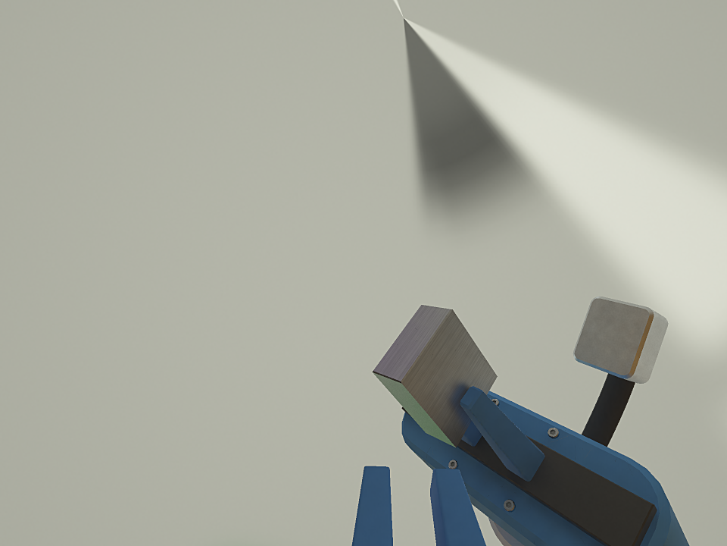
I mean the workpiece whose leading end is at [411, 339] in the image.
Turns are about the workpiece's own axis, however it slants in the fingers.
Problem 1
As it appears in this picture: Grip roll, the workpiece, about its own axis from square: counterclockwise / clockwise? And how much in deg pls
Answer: counterclockwise, 6 degrees
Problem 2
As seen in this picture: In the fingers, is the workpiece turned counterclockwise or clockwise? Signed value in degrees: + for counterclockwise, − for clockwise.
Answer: 6
